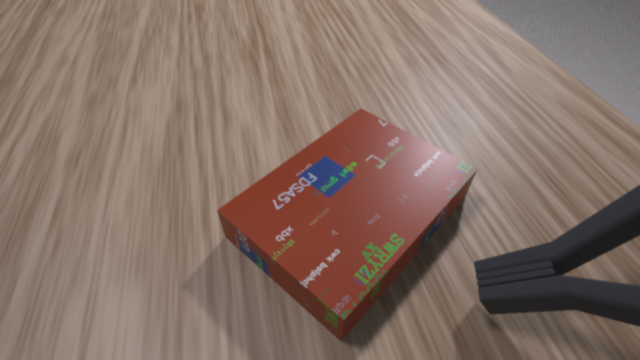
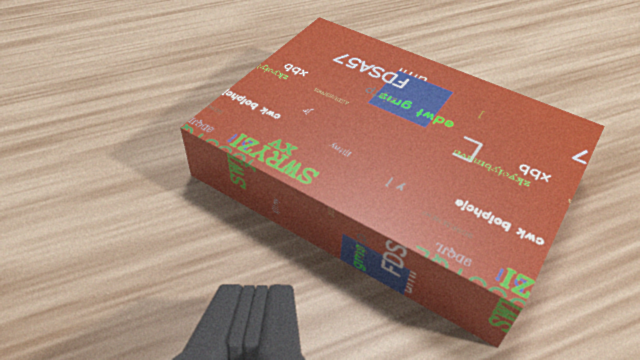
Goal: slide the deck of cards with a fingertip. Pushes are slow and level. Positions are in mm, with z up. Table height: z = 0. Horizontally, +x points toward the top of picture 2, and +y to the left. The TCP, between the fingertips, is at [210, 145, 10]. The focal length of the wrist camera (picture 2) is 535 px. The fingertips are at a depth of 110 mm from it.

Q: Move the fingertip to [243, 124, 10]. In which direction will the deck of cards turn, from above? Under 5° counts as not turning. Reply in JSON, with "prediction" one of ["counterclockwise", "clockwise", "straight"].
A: {"prediction": "straight"}

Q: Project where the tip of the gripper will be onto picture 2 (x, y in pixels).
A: [354, 190]

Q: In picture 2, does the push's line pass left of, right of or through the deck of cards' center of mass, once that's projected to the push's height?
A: Through it

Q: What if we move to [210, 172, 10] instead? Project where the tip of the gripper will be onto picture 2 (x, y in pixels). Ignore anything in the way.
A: [126, 308]

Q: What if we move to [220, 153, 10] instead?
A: [226, 267]
